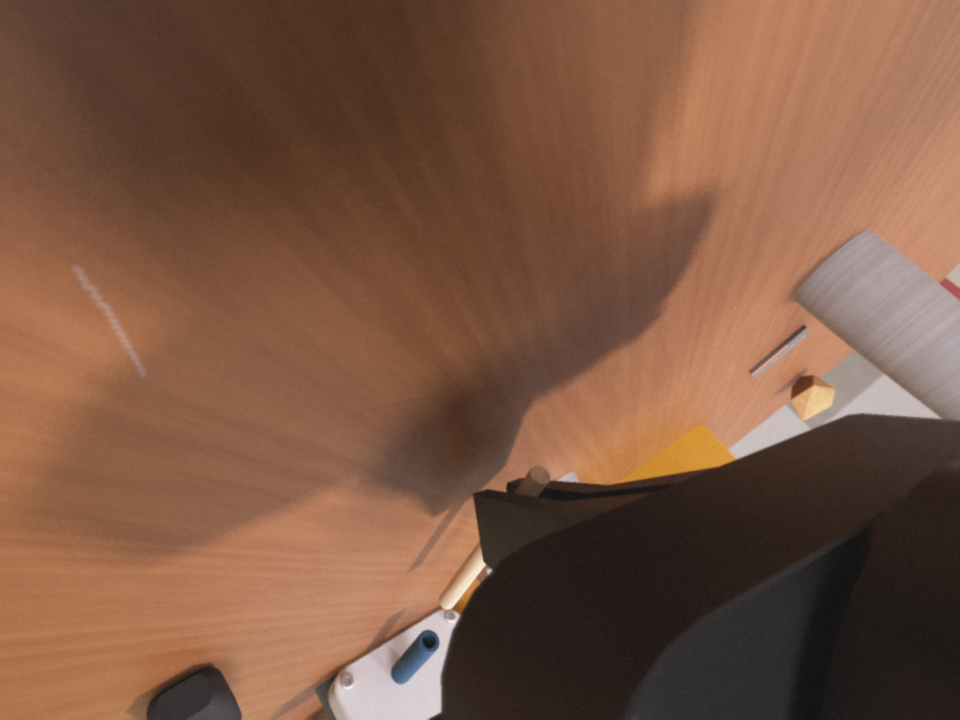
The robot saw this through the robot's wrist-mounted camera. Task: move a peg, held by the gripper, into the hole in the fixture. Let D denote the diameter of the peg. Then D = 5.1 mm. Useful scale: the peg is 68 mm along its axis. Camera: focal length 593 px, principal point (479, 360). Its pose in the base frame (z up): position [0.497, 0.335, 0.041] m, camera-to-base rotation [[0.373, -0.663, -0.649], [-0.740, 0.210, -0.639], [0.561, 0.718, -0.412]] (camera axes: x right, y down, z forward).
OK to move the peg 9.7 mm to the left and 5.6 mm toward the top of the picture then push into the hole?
No. That move goes the wrong way. Move the peg 9.7 mm to the right and 5.6 mm toward the top of the picture. Then push it straight in.

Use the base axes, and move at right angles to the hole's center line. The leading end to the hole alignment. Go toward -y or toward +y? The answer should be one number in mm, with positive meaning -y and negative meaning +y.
11.1

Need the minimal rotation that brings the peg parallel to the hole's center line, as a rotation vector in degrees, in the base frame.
[0, -2, 0]

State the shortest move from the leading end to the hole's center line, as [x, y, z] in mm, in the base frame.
[0.0, -11.1, 1.4]
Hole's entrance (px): (429, 641)
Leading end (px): (446, 600)
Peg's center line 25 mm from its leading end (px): (475, 562)
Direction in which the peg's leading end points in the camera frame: [-0.35, 0.69, 0.64]
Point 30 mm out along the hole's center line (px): (457, 609)

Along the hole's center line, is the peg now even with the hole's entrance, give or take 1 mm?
No
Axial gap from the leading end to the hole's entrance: 46.8 mm
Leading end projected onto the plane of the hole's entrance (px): (402, 653)
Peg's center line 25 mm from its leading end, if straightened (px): (477, 564)
